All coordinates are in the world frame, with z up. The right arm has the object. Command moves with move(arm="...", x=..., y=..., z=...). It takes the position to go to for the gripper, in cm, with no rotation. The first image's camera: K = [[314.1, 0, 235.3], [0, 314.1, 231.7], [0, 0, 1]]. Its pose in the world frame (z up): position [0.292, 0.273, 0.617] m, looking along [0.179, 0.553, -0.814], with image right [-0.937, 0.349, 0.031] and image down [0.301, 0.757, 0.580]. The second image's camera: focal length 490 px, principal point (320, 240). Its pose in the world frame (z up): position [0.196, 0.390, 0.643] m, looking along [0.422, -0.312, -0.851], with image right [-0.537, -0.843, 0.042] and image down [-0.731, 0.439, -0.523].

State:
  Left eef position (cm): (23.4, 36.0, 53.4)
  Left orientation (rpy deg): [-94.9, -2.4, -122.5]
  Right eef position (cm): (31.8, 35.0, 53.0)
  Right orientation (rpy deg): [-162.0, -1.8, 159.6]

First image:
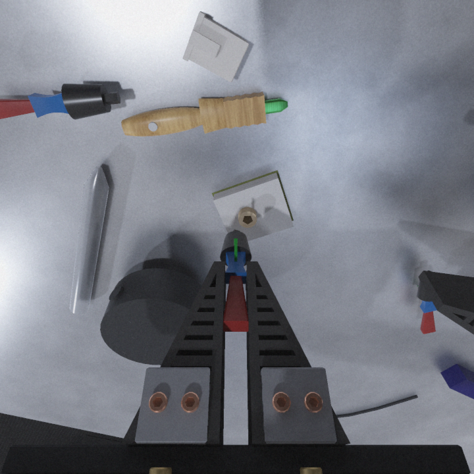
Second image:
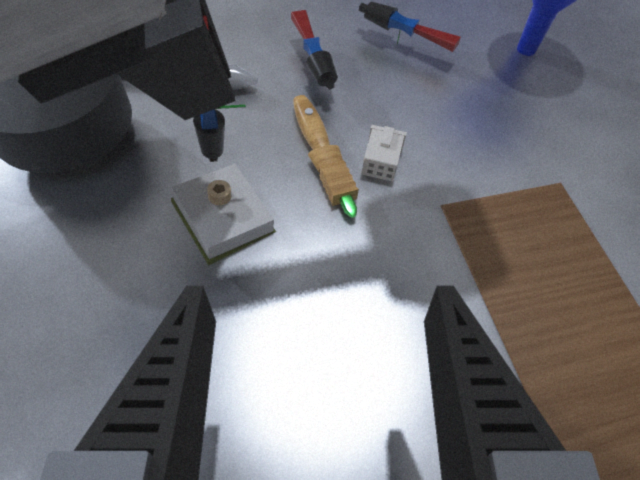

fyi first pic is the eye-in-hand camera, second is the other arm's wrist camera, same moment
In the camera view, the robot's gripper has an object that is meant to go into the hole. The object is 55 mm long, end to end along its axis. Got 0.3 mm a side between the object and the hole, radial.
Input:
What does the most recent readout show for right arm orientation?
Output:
[-162.0, -1.8, 159.6]
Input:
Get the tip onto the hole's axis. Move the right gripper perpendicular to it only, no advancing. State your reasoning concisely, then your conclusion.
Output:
Now at (31.8, 35.0, 53.0)
Move by (-0.6, 0.1, 0.0)
x: 31.8 - 0.6 = 31.2
y: 35.0 + 0.1 = 35.1
z: 53.0 + 0.0 = 53.0
Answer: move(arm="right", x=31.2, y=35.1, z=53.0)
